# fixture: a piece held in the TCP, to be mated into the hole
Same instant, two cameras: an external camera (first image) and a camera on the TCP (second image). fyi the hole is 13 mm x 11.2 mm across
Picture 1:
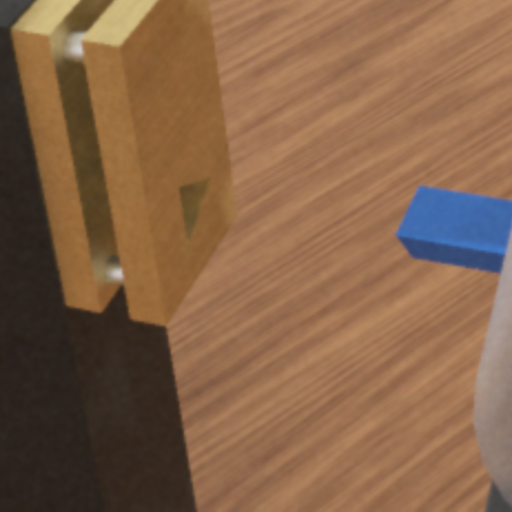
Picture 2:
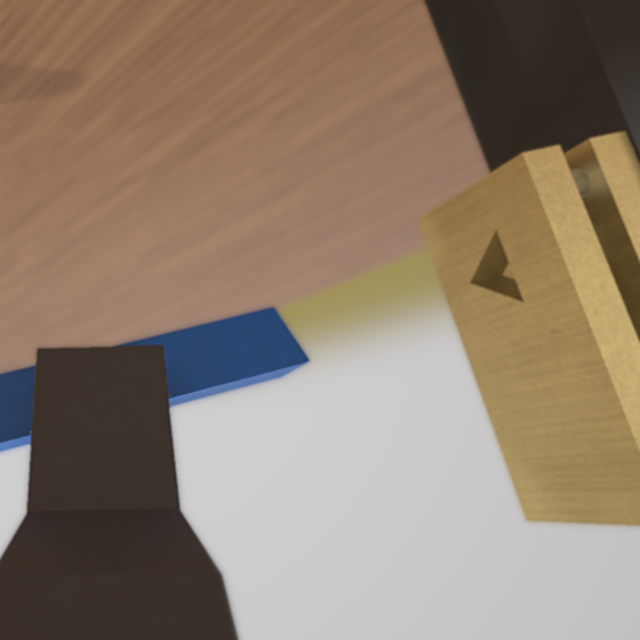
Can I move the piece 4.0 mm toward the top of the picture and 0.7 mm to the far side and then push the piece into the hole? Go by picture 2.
Not yet. Roll the piece 33.2° clockwise, as seen from its rear end. Then make that move, and push it straight in.
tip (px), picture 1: (408, 226)
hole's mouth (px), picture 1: (192, 203)
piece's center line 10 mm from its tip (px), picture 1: (465, 235)
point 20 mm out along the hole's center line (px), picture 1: (298, 223)
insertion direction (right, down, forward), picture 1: [-0.94, -0.13, 0.32]
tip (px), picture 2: (289, 348)
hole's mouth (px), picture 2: (495, 271)
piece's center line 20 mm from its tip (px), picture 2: (171, 378)
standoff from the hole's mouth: 40.1 mm
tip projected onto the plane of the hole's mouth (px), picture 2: (505, 293)
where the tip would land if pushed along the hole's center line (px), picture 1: (189, 186)
